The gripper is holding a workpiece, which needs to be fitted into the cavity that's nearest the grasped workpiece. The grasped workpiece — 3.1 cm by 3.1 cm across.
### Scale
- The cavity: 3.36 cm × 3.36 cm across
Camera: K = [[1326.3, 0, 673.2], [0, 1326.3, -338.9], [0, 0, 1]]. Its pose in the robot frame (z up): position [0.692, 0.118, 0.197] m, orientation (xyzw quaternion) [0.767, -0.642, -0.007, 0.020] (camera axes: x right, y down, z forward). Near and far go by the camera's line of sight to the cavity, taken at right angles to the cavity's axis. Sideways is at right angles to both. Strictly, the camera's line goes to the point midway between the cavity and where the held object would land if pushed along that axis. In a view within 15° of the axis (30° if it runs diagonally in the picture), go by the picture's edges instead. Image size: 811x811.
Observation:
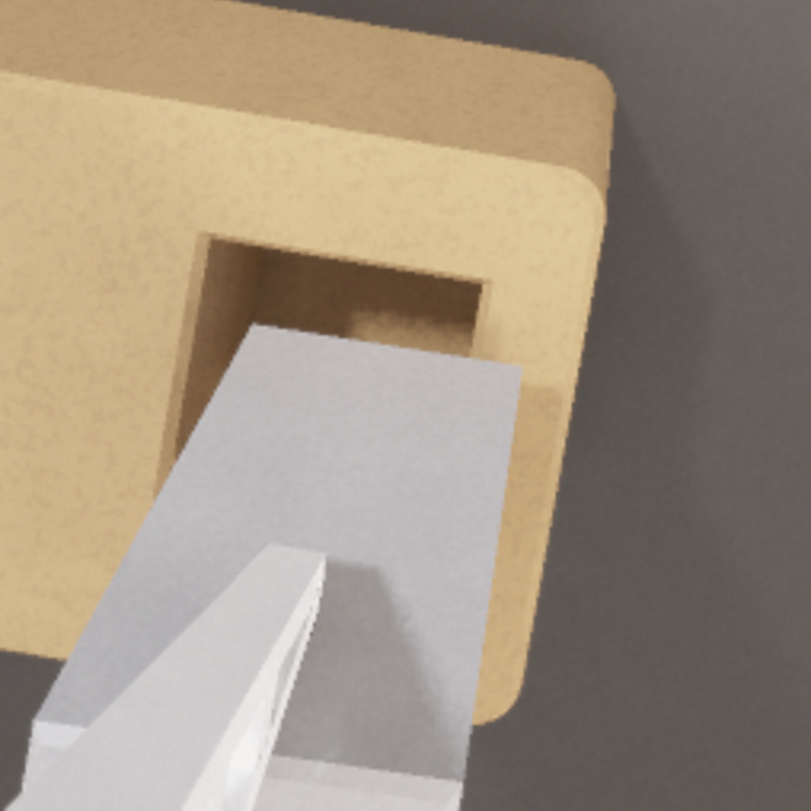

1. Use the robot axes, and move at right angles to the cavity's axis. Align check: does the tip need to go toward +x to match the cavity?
Yes
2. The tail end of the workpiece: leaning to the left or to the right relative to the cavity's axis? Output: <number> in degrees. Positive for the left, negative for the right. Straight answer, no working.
-1
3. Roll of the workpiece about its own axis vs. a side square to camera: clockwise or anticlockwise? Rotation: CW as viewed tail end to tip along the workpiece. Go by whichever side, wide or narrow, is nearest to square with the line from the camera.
Anticlockwise
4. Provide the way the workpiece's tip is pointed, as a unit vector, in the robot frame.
[-0.03, 0.02, -1.00]
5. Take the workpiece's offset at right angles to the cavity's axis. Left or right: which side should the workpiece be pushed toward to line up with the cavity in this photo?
left
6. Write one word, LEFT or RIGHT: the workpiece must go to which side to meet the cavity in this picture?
LEFT
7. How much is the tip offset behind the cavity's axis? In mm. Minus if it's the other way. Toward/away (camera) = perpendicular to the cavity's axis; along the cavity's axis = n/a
0
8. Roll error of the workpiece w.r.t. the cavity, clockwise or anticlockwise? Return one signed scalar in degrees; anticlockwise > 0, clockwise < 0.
0
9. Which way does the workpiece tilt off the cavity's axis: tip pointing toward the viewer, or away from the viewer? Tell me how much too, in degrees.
Away, 2°
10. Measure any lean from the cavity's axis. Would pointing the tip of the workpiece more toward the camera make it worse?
No
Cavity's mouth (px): (321, 400)
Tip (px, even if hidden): (365, 474)
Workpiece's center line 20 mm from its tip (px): (326, 599)
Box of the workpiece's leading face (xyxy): [216, 329, 514, 618]
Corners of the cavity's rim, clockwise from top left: (206, 242), (481, 289), (434, 555), (161, 510)
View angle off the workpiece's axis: 33°
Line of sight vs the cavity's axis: 33°
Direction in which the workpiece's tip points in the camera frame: [-0.04, -0.01, 1.00]
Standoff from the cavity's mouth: 9 mm
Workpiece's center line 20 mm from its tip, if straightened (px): (322, 605)
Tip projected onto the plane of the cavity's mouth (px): (382, 424)
